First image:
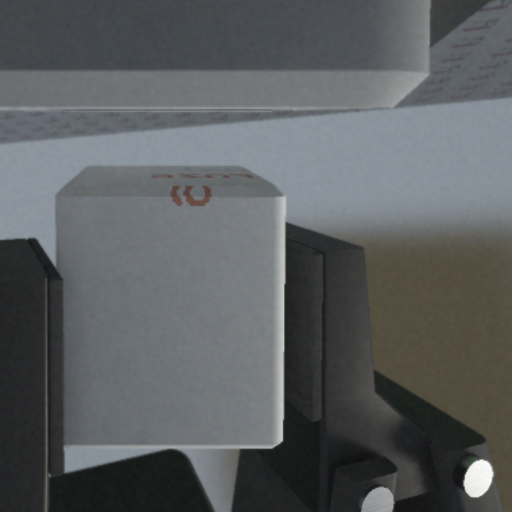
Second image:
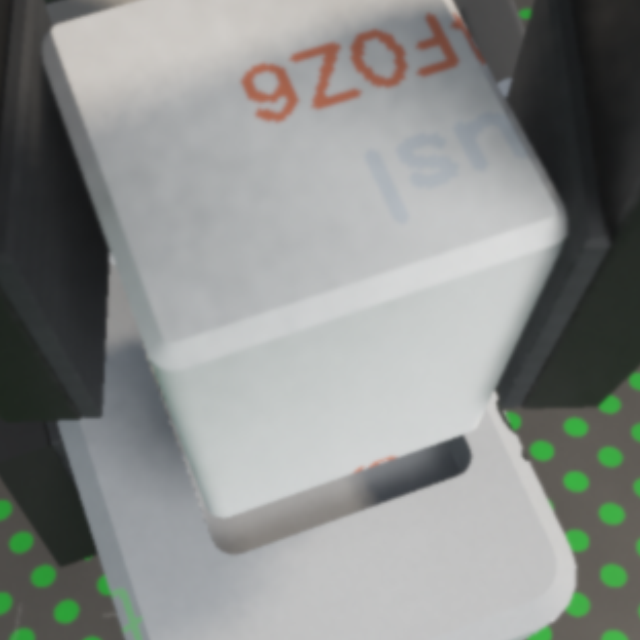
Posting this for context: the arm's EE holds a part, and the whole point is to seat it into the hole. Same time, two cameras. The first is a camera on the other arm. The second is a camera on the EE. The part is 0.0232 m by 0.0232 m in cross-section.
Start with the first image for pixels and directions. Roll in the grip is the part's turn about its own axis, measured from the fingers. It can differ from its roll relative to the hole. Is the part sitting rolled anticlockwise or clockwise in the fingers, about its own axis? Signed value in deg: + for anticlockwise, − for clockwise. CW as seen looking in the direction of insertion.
19
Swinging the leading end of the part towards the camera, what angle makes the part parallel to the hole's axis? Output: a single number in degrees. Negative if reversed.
0
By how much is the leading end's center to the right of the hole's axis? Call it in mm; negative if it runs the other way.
-0.1
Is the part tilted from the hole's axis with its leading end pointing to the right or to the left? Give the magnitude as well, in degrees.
0 deg
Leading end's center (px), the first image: [166, 174]
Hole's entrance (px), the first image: [168, 110]
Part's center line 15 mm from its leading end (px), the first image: [166, 298]
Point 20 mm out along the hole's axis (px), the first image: [168, 276]
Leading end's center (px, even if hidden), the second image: [300, 355]
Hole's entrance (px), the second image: [303, 395]
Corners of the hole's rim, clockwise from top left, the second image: [135, 326], [377, 246], [479, 468], [219, 561]
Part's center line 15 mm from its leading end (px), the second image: [297, 249]
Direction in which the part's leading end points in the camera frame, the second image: [0.01, 0.29, 0.96]
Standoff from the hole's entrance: 7.6 mm
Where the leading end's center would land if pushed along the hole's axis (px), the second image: [301, 395]
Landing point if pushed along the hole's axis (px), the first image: [167, 110]
